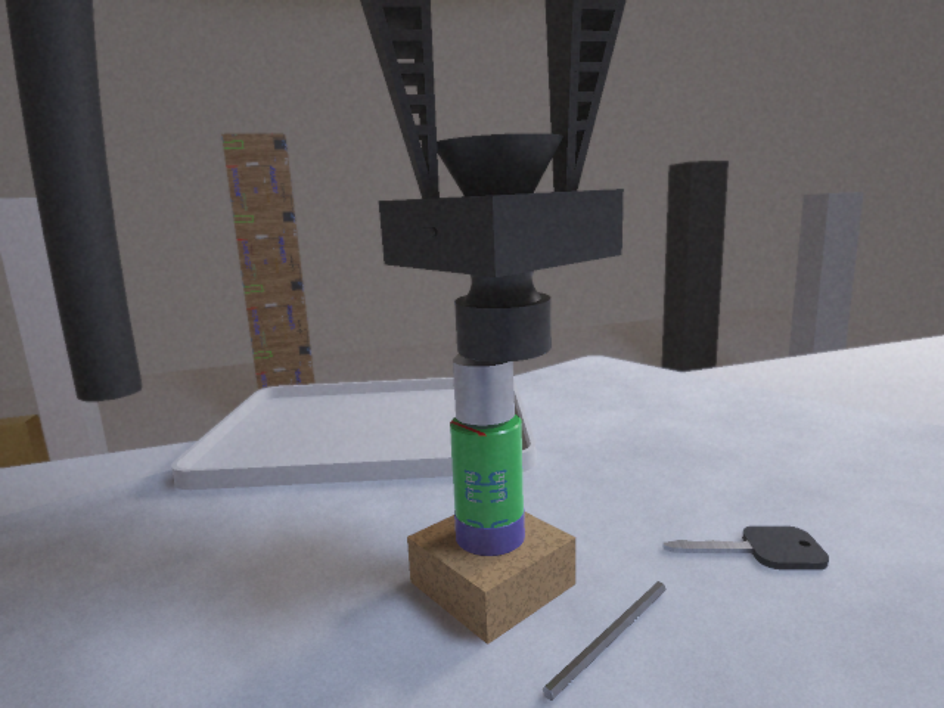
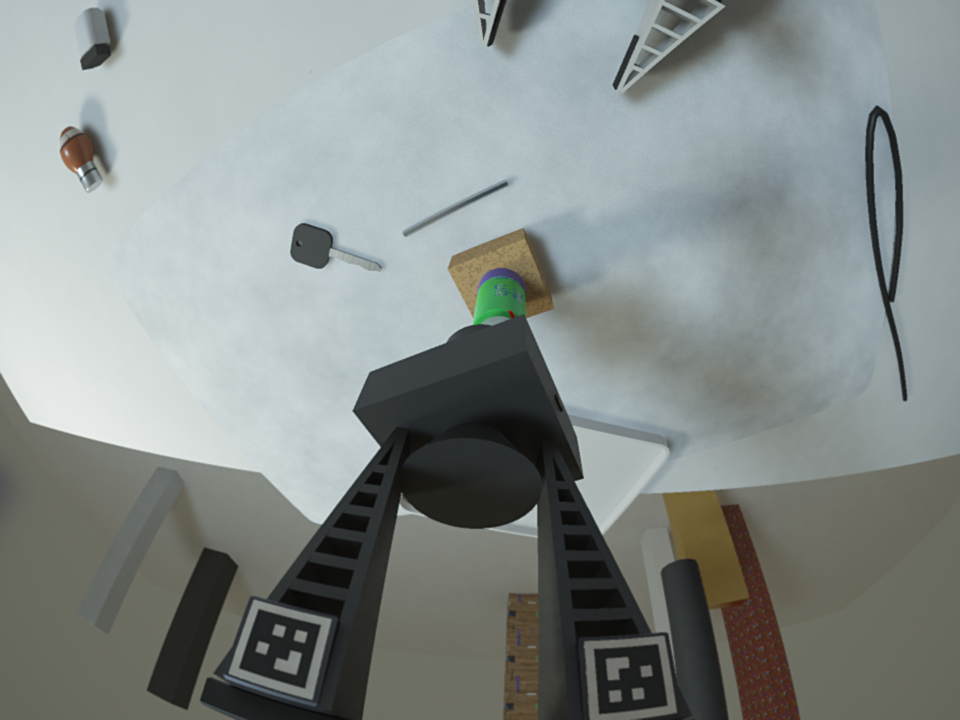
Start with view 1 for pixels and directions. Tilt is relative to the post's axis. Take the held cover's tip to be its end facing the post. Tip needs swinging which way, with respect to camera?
Toward the camera.
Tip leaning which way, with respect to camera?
Away from the camera.
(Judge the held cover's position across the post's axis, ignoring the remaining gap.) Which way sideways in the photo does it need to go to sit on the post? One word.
left
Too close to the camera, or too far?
Too close.
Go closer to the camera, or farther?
Farther.
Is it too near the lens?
Yes
